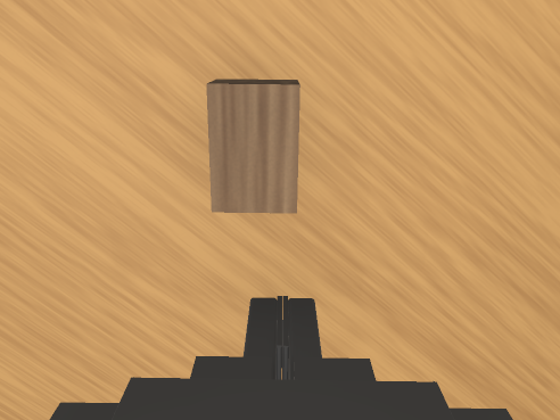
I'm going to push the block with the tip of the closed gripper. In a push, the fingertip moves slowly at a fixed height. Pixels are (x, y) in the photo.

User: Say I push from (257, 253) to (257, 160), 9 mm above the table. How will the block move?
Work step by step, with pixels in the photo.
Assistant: In the photo, it goes mostly up.
The center of mass is at (255, 144).
The push's line passes through the center of mass.
Pushing up, through the center of mass, slides it with almost no turn.
Answer: It slides along with almost no turn.
